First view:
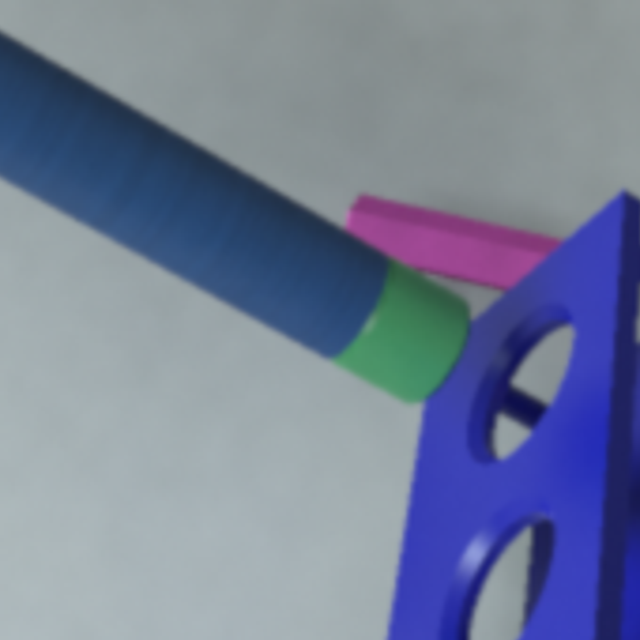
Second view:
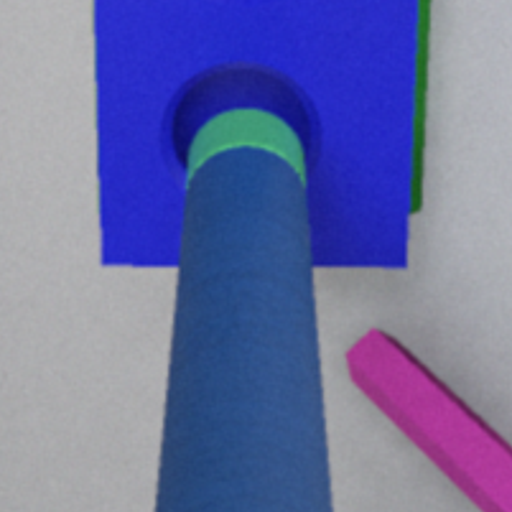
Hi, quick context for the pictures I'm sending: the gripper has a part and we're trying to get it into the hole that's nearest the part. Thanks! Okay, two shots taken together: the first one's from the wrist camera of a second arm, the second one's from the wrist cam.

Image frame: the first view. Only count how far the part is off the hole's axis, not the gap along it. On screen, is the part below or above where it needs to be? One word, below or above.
below
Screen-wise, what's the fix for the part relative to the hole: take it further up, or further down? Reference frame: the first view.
Take it further up on the screen.
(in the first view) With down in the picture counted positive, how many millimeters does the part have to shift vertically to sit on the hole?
-1.8 mm
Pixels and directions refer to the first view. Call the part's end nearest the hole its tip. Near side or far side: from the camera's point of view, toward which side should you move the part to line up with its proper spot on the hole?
Far side
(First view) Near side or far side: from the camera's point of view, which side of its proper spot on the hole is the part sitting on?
Near side
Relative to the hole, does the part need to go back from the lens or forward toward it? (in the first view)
Back from the lens, 0.7 mm.
